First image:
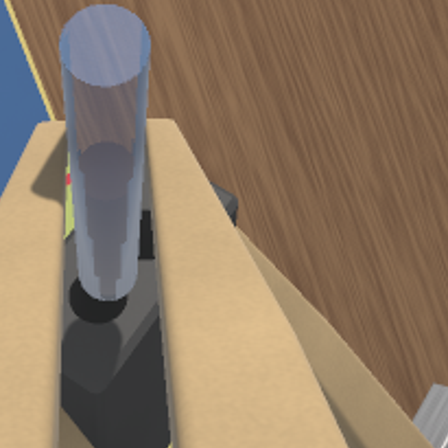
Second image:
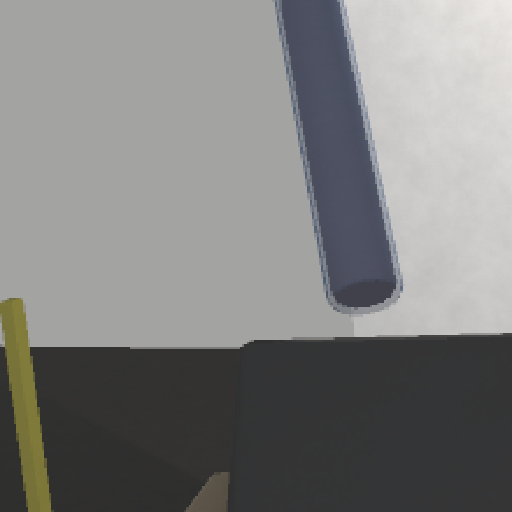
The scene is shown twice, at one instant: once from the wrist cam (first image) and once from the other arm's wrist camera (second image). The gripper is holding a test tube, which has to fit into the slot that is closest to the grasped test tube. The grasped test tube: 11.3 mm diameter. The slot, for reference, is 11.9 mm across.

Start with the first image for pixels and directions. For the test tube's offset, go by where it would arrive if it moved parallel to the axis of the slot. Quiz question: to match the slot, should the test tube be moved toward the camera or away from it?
Away from it
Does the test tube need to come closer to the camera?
No.
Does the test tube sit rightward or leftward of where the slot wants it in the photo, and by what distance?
Rightward, 2 mm
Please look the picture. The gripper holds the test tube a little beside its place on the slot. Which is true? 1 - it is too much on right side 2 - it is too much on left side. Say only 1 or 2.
1
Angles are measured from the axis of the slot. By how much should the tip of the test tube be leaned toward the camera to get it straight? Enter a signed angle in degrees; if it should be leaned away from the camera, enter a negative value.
12°
